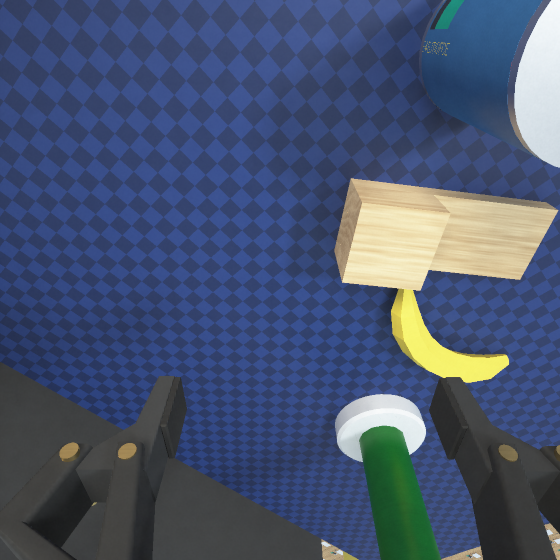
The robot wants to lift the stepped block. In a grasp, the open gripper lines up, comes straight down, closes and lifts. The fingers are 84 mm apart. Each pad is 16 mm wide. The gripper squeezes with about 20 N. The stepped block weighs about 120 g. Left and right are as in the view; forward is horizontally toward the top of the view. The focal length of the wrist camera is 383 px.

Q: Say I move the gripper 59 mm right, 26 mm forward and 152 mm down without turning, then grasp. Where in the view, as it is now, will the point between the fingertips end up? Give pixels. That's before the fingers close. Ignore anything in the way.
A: [389, 175]

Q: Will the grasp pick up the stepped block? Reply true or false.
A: false

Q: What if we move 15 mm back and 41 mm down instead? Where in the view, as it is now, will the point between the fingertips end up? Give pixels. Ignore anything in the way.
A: [301, 343]
